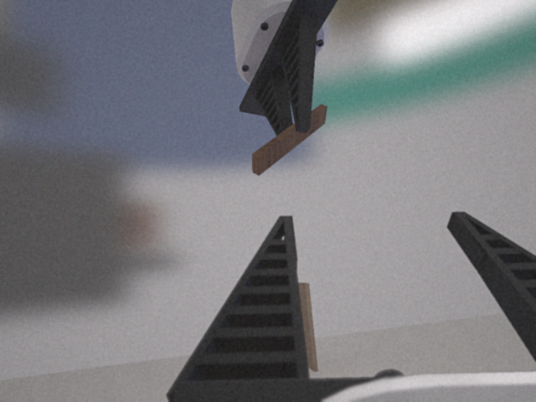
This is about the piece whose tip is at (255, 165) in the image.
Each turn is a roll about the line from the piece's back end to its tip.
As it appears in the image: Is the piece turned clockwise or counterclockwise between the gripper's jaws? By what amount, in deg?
counterclockwise, 29°
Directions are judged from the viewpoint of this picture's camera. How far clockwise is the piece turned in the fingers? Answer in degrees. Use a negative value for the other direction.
-29
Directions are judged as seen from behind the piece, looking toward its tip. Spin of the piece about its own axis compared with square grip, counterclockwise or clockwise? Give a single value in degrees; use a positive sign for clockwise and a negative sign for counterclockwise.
29
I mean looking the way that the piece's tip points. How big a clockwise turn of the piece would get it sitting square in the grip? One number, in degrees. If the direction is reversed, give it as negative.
-29
